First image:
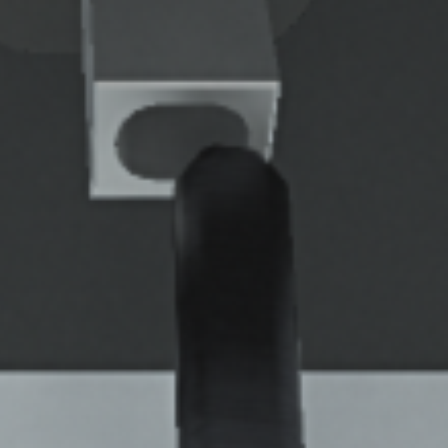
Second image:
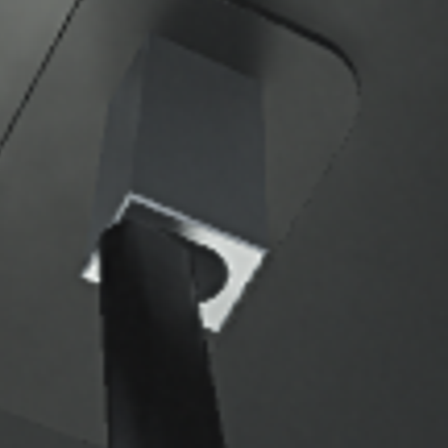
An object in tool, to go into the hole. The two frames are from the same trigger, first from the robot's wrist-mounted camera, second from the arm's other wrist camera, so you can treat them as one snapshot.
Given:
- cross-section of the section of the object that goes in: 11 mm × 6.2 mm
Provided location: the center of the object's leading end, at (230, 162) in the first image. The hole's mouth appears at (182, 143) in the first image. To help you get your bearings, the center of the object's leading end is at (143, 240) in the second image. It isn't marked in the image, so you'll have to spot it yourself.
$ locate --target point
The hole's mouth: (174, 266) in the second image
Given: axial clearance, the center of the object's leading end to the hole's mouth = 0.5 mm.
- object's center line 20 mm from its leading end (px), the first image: (235, 320)
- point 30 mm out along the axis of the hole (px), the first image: (204, 347)
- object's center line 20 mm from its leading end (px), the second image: (153, 326)
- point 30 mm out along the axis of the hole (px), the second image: (162, 439)
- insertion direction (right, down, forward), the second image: [-0.08, -0.43, 0.90]
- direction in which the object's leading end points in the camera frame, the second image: [-0.19, -0.31, 0.93]
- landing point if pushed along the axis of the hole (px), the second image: (143, 238)
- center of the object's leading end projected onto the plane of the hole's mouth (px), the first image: (229, 159)

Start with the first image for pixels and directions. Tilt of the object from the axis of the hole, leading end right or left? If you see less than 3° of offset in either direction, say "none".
right

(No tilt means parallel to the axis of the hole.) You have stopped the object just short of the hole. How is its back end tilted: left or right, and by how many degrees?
Left, 4°

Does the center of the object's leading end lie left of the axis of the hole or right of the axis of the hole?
right

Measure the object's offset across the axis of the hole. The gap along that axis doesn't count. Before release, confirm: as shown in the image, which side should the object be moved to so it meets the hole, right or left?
Left

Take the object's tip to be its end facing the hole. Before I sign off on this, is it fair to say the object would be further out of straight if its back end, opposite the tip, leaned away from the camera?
Yes

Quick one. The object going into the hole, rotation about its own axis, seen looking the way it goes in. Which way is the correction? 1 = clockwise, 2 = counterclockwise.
2

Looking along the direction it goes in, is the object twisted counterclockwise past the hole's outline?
No.

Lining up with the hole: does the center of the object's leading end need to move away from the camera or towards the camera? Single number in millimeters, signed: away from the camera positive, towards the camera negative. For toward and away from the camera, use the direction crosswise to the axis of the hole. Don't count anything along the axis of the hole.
-3

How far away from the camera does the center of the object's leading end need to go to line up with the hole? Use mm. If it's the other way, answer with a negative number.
-3

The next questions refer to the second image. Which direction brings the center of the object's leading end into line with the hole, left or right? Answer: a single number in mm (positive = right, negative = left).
4
